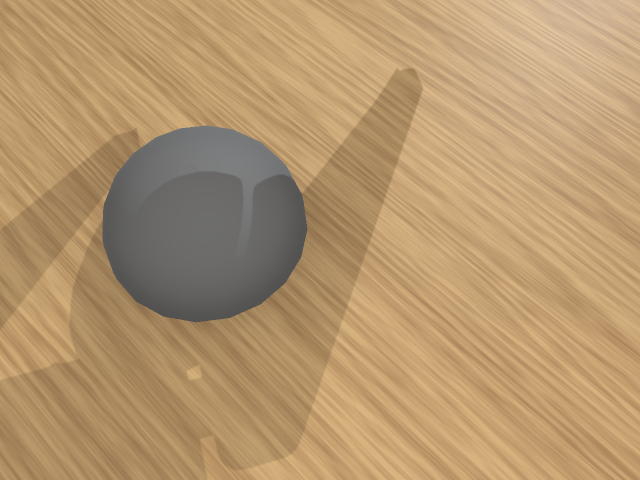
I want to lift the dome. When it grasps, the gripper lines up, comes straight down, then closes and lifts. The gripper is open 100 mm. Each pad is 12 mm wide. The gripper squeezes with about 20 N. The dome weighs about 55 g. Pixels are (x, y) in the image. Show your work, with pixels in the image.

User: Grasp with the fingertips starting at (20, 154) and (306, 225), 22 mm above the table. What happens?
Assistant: Way in: clear.
The fingers overlap it by 14 mm from their tips.
They meet a corner or a slope.
That's too steep for friction to hold.
Answer: It slips out of the fingers as they lift.
